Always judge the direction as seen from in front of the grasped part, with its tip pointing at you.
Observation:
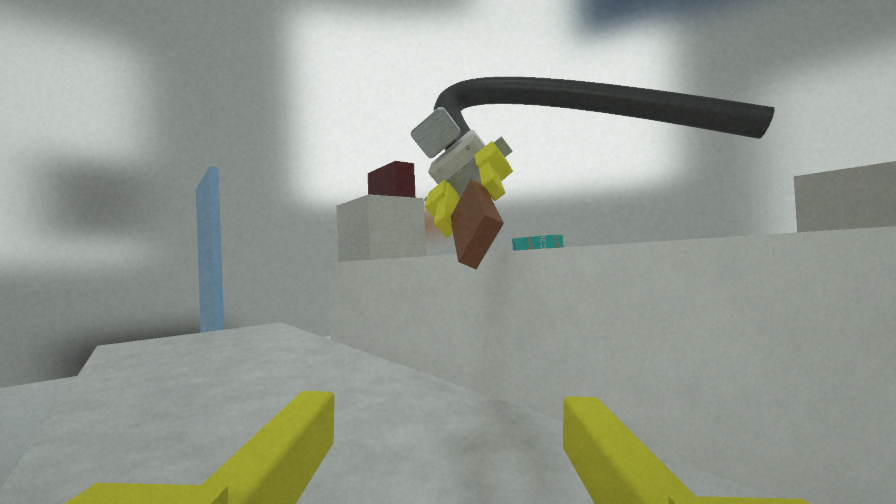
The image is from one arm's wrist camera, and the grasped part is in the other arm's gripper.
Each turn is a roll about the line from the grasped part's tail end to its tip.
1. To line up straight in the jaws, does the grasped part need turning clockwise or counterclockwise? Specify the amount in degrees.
23 degrees clockwise
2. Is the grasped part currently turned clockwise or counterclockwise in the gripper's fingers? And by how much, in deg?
23 degrees counterclockwise
